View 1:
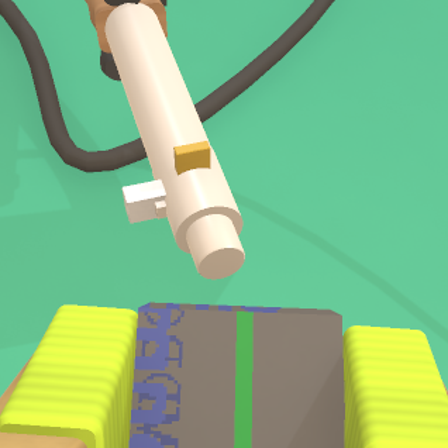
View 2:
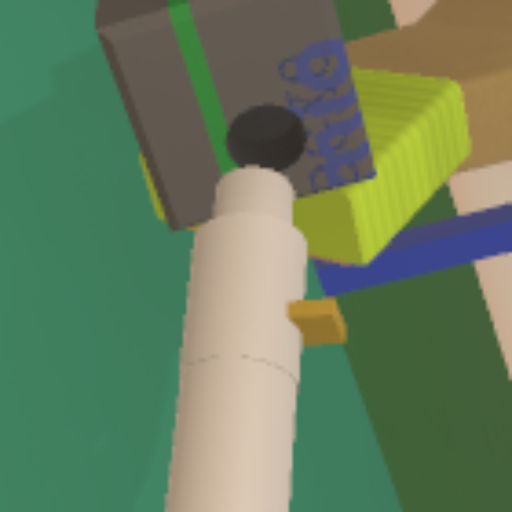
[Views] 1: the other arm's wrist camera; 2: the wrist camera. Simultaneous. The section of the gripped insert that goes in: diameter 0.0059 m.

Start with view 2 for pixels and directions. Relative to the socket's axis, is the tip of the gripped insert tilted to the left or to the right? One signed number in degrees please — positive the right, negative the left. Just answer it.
11

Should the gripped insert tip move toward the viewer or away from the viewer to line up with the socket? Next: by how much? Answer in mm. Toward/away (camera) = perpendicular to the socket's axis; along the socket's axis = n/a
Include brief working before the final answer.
View 2: tip at (255, 188), socket at (266, 140)
View 1: tip at (221, 263), socket at (208, 327)
Let g be the gap along the axis, d the offset away from view 2's camera, and s the offset to the right in view 2
s ≈ -1.4 mm
In view 2 it looks 3.5 mm out along the axis: 0.53 g + 0.85 d + 0.01 s = 3.5
In view 1 it looks 7.4 mm out along the axis: 0.94 g - 0.04 d + 0.33 s = 7.4
Solving: g = 8.3 mm, d = -1.1 mm
Answer: Away, 1.1 mm

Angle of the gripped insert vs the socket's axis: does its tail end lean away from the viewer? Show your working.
Tip at (255, 188)
20 mm back along its center line: (234, 427)
If it were straight, that would be at (281, 361)
The difference has a component of 73.7 px away from the viewer
At about 11.16 px/mm, that's 73.7 / 11.16 = 6.6 mm
Its tail end leans asin(6.6 / 20) = 19° that way, so its tip points toward the viewer
Answer: Yes

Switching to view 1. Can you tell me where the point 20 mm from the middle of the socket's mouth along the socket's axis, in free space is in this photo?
(214, 168)

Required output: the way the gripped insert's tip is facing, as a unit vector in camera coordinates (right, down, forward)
[0.31, 0.81, -0.49]

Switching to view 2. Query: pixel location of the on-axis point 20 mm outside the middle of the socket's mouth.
(292, 292)

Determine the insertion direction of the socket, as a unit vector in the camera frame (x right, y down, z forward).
[-0.02, -0.61, 0.79]

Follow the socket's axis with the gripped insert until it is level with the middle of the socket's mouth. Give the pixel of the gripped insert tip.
(246, 131)

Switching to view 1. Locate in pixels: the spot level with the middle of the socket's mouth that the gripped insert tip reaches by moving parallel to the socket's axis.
(219, 331)
